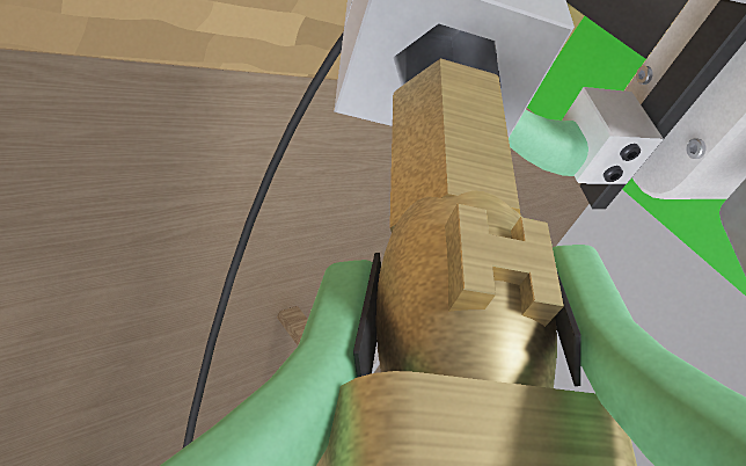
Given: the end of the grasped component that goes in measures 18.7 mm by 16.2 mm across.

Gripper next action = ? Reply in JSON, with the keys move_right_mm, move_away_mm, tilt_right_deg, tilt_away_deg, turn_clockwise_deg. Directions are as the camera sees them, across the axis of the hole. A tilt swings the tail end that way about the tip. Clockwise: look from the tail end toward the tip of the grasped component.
{"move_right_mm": 0.1, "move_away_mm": 0.0, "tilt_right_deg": 0, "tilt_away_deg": 0, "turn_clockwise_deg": 0}
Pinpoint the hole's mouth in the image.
(448, 72)
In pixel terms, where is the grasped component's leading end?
(450, 104)
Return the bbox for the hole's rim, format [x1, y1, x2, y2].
[394, 25, 500, 114]
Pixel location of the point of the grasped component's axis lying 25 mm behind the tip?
(459, 228)
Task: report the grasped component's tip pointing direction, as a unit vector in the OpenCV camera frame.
[-0.06, -0.74, 0.67]
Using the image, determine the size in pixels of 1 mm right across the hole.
6.0
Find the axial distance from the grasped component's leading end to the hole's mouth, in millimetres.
8.1 mm
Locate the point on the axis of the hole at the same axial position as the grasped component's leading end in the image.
(450, 104)
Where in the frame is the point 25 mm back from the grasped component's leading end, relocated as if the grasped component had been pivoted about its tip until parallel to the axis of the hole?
(459, 228)
